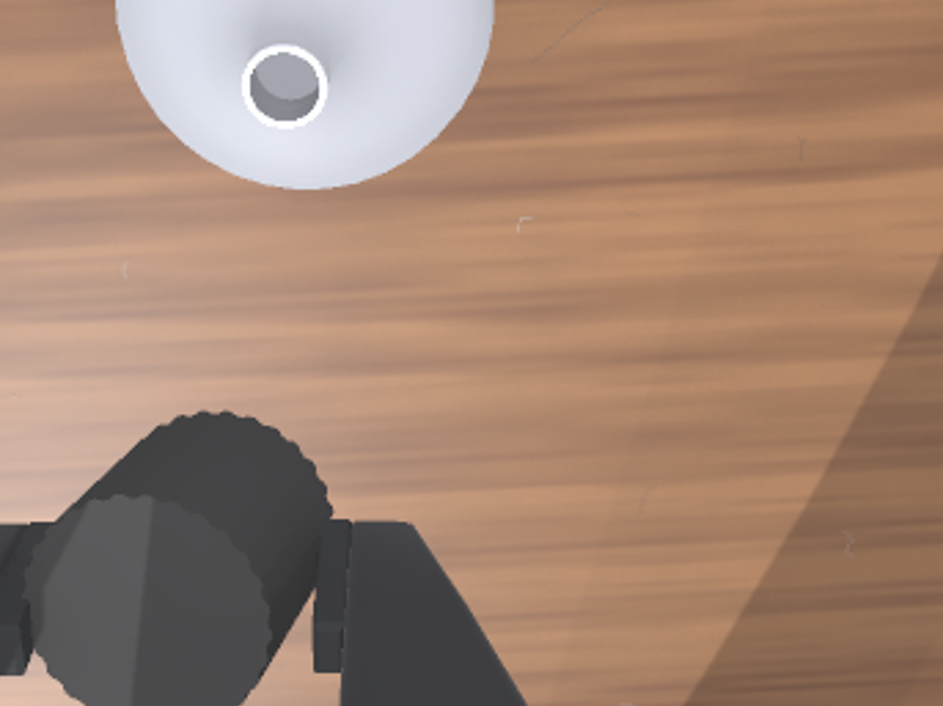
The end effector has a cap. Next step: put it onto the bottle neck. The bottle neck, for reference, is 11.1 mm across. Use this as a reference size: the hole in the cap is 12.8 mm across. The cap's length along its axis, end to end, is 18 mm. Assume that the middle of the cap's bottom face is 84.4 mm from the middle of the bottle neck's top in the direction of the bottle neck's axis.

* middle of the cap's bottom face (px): [224, 518]
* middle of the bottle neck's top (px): [284, 87]
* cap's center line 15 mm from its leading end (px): [161, 596]
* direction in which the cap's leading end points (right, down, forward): [0.19, -0.28, 0.94]
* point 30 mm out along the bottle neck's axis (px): [266, 158]
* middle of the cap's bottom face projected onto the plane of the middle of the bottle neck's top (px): [288, 188]
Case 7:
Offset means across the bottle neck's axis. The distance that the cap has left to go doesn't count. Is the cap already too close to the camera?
No
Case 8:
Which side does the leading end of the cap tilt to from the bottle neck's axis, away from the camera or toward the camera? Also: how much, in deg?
away, 5 degrees
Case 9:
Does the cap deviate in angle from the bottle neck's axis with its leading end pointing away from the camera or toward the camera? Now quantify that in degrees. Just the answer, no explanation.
away, 5 degrees
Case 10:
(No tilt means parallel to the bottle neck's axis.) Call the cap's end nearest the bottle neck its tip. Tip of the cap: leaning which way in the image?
Right
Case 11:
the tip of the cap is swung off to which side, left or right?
right
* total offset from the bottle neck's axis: 1.3 cm
